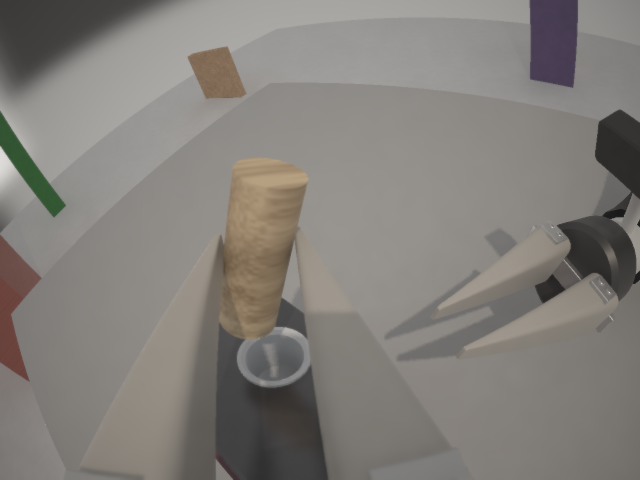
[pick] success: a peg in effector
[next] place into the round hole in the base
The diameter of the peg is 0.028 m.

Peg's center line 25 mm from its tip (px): [253, 278]
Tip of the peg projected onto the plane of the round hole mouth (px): [256, 353]
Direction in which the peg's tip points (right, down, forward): [-0.23, 0.83, 0.51]
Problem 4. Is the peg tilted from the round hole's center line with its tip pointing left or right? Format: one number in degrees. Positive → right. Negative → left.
-15
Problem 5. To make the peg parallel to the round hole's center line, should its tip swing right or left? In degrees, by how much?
15° right
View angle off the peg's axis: 44°
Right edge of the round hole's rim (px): [302, 347]
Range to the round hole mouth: 19.0 cm
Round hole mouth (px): [274, 354]
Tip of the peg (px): [247, 317]
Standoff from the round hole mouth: 28 mm
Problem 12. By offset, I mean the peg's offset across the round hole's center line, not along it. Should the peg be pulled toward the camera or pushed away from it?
pulled
